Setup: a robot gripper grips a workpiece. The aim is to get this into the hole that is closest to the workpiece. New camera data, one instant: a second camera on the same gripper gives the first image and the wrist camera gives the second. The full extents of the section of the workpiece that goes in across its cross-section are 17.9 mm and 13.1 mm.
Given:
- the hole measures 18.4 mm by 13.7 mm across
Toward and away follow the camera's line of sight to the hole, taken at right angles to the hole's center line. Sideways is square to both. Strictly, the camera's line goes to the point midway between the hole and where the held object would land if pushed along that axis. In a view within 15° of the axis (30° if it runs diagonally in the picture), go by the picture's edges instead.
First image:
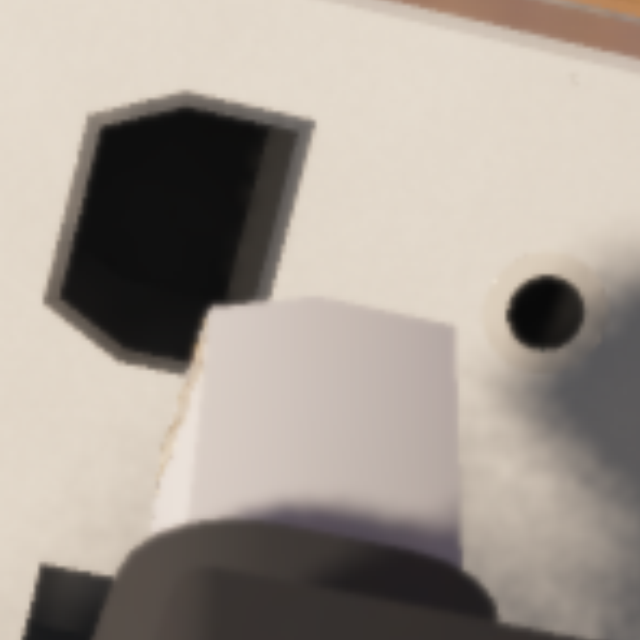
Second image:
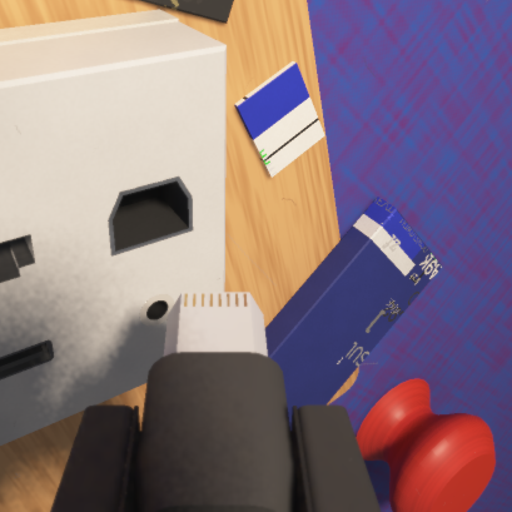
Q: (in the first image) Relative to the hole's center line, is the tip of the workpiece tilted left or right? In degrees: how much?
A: right, 11 degrees
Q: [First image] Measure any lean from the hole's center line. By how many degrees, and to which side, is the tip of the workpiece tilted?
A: 11° to the right
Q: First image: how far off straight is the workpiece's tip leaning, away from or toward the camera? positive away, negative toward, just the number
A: -27°
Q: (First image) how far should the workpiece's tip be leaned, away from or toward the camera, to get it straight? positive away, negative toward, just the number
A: +27°
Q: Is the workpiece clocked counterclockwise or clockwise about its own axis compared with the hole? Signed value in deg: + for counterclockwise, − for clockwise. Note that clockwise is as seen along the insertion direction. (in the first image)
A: 0
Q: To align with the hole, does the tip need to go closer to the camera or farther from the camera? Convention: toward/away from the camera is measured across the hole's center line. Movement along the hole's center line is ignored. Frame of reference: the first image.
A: closer
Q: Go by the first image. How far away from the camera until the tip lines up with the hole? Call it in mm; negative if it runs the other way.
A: -2.7
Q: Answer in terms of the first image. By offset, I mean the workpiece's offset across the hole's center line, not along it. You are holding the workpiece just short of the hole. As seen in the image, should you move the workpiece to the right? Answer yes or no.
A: No
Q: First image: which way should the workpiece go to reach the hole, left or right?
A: left
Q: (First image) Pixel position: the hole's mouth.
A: (173, 232)
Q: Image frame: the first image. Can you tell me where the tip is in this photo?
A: (297, 402)
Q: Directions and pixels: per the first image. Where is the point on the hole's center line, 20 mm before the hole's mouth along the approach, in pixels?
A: (182, 321)
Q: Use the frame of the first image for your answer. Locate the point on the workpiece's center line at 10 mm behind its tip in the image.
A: (289, 545)
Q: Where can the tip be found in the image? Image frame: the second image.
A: (215, 319)
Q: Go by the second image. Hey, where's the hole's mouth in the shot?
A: (151, 214)
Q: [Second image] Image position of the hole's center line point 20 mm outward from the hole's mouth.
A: (192, 262)
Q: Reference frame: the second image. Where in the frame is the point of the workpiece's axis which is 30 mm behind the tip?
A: (215, 470)
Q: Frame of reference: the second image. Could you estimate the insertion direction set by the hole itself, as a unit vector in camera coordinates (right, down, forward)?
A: [-0.49, -0.37, 0.79]
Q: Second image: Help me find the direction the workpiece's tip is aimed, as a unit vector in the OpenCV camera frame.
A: [0.00, -0.42, 0.91]
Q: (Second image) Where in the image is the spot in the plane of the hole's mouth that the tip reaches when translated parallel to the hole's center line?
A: (152, 238)
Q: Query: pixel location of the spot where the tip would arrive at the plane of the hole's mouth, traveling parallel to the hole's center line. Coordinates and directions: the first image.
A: (261, 254)
